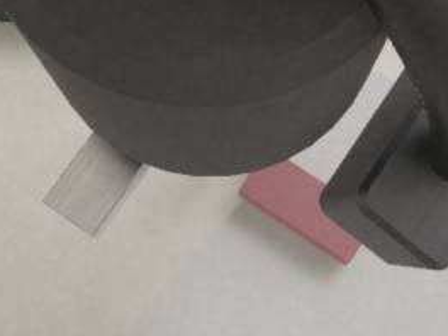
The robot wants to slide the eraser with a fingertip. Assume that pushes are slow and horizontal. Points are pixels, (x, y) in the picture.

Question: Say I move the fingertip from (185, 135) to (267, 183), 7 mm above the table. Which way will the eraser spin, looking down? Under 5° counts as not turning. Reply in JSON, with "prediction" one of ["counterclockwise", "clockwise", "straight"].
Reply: {"prediction": "straight"}

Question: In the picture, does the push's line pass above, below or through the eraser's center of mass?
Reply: Through it

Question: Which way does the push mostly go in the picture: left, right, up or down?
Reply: right
